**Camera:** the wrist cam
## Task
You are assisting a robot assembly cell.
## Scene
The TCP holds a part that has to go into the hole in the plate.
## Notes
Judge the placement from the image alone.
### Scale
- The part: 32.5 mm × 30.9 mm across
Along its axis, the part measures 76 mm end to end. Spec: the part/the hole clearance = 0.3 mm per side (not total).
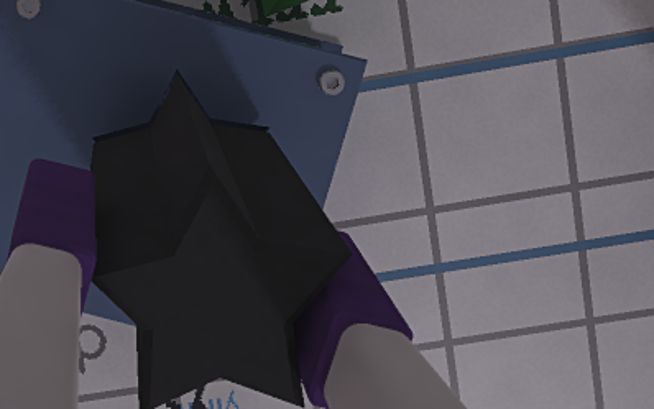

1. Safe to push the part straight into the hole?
Yes. It's lined up and straight, so slide it straight in.
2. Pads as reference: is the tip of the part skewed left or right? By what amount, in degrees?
2° right
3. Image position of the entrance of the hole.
(181, 160)
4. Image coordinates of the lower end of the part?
(182, 164)
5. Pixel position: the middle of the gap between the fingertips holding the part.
(181, 234)
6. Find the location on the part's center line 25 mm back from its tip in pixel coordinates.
(190, 198)
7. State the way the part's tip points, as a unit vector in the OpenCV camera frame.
[0.05, -0.17, 0.98]
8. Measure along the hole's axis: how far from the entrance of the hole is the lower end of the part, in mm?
Can't tell exactly from nearly end-on: roughly 0 to 12 mm. A look from the side would settle it.
